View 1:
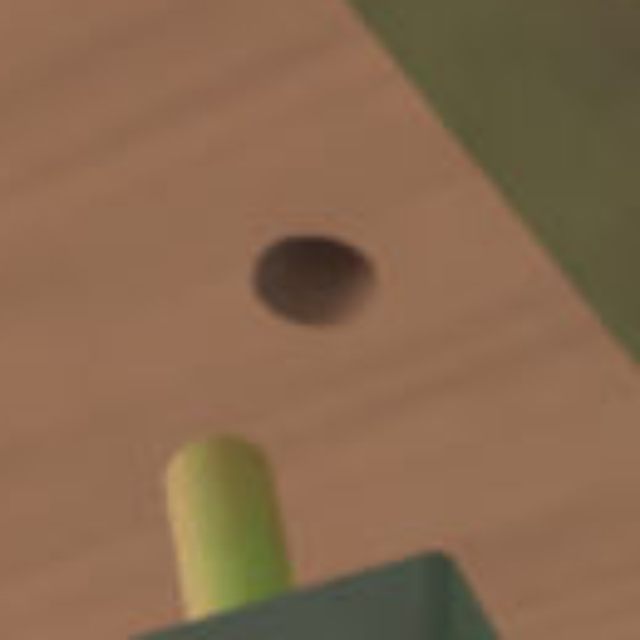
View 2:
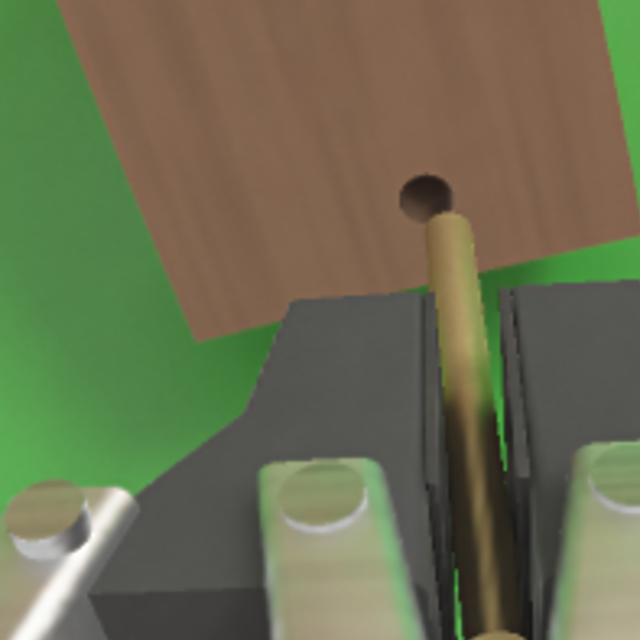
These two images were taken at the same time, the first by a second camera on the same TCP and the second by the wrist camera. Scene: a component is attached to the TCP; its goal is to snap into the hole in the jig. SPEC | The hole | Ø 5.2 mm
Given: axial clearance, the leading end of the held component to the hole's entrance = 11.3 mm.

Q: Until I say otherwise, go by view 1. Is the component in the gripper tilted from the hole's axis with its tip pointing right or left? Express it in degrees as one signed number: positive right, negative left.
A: -13
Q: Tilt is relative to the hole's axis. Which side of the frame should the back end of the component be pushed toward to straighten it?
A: Left
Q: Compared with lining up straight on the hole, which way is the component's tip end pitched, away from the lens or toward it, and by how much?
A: Away from the lens, 10°
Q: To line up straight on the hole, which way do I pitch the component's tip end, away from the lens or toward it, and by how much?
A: Toward the lens, 10°
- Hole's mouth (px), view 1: [315, 282]
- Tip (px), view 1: [219, 477]
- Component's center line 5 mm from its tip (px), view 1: [235, 567]
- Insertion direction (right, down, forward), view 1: [0.11, -0.81, 0.58]
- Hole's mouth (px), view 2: [426, 199]
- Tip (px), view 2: [447, 231]
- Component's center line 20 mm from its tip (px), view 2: [468, 412]
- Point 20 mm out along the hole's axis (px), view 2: [428, 301]
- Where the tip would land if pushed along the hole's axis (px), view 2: [444, 179]
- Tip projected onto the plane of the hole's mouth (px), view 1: [253, 261]
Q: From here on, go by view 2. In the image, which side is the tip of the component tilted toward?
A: Left
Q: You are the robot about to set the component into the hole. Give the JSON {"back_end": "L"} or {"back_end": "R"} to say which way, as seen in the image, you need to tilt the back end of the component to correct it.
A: {"back_end": "L"}
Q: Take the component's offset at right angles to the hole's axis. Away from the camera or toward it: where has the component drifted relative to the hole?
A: Toward it
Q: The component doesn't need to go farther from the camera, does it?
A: Yes, it does.
